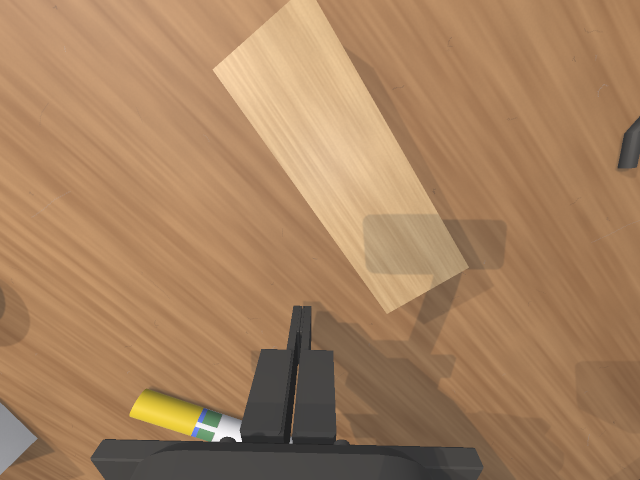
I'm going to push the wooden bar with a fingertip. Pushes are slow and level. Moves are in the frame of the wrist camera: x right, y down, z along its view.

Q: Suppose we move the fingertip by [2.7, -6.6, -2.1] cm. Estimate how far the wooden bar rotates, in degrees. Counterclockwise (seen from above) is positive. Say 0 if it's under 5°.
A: 15

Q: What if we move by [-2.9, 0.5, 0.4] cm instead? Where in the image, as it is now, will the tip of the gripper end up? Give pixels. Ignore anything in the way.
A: [252, 329]
